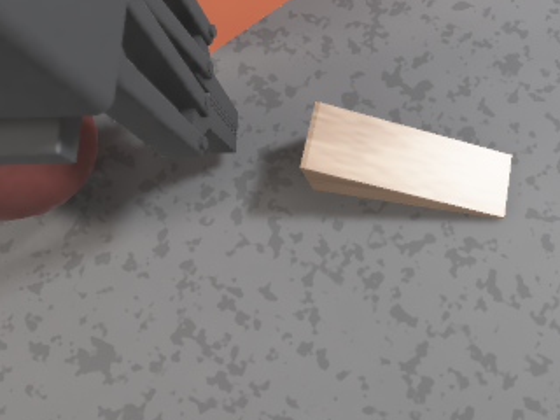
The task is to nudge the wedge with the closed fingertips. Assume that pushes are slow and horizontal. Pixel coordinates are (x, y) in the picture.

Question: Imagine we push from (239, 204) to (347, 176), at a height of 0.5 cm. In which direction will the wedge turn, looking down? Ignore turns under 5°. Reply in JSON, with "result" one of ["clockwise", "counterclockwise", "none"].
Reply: {"result": "none"}
